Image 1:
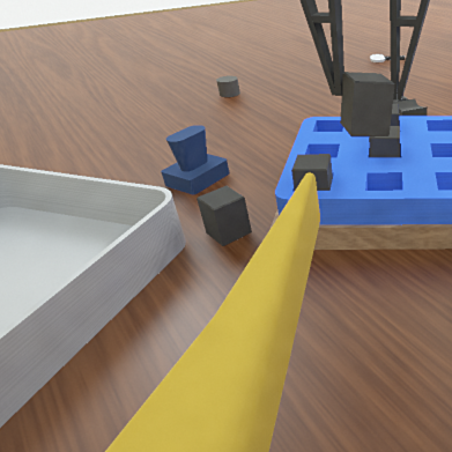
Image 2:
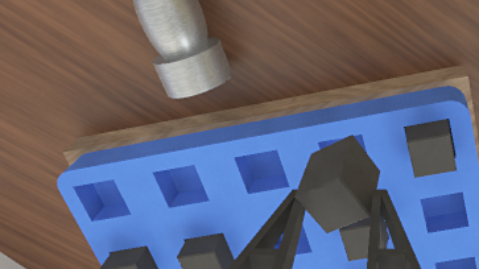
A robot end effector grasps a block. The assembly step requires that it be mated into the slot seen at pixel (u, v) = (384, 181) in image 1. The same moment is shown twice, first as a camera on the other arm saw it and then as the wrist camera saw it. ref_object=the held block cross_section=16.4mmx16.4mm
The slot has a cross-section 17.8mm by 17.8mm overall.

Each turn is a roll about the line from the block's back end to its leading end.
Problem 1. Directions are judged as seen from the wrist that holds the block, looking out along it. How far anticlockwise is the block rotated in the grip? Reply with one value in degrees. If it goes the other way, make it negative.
31
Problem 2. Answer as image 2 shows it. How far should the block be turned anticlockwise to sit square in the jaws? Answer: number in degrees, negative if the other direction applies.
-31
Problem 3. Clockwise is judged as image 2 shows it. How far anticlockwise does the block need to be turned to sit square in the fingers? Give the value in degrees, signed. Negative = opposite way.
-31
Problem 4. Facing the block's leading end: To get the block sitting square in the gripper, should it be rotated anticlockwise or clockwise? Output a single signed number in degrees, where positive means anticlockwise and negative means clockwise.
31
